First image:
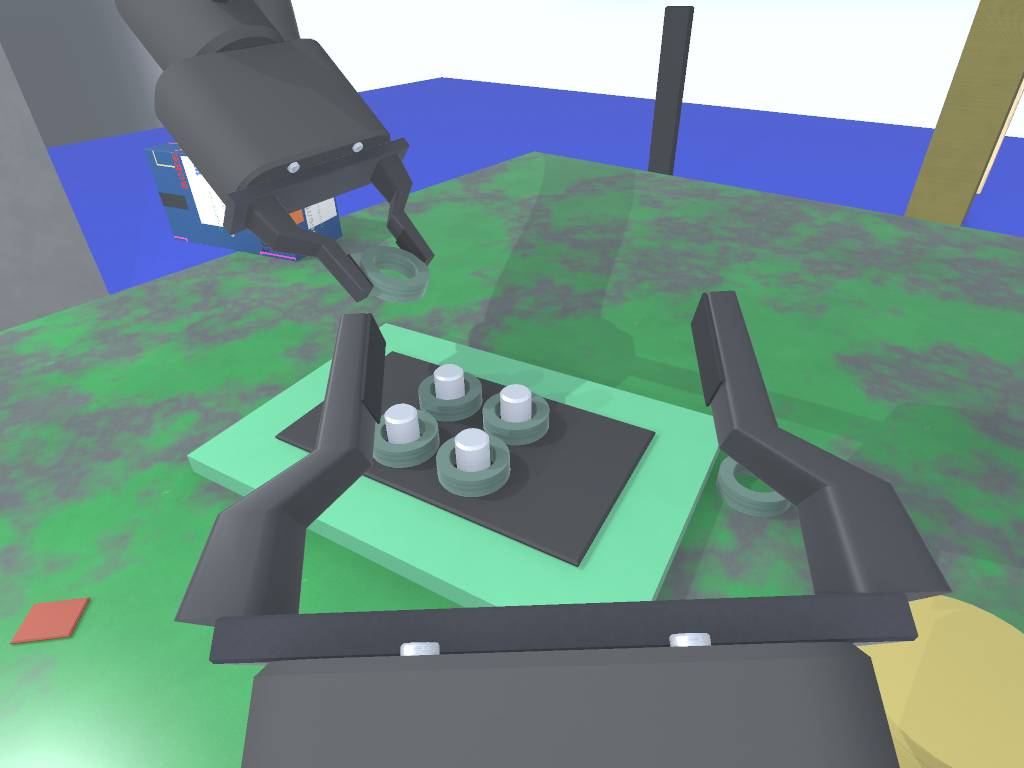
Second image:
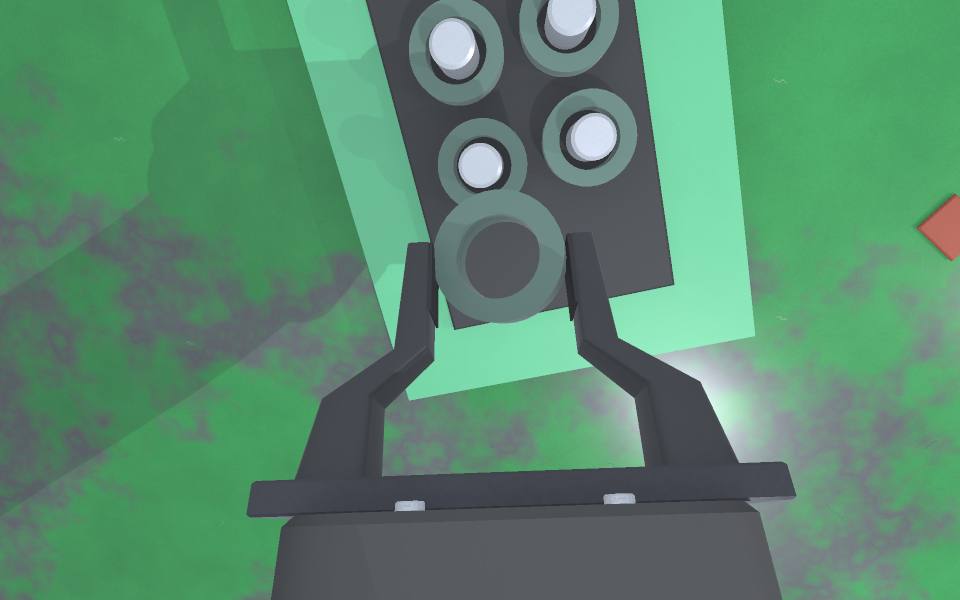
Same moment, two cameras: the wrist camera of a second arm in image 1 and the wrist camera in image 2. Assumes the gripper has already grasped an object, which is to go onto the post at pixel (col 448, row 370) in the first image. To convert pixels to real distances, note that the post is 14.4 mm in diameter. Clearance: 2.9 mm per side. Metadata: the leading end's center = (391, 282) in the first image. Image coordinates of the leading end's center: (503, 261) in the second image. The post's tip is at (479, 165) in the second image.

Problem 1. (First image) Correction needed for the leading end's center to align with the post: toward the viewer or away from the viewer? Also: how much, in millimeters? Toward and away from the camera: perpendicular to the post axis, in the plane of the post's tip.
toward, 13.1 mm
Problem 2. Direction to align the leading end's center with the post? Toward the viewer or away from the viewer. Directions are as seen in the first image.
toward
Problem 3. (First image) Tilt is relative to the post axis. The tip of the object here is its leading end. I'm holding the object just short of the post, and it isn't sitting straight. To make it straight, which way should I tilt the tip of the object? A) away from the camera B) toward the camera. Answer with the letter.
B
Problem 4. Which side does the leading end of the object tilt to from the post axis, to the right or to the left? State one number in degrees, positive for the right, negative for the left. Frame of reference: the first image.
-19.7
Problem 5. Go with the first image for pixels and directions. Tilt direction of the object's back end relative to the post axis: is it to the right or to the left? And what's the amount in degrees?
right, 19.7°
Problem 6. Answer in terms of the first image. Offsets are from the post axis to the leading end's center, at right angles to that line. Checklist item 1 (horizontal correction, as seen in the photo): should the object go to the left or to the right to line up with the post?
Right
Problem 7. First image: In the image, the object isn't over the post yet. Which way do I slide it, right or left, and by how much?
Right, 21.5 mm
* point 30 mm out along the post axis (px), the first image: (443, 315)
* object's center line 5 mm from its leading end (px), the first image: (393, 273)
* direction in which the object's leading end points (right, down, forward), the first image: [-0.34, 0.71, 0.61]
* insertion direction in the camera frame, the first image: [0.02, 0.83, 0.56]
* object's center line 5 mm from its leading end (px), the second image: (499, 258)
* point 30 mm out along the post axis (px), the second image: (470, 164)
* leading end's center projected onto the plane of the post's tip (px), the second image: (507, 237)
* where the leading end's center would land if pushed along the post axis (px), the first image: (402, 361)
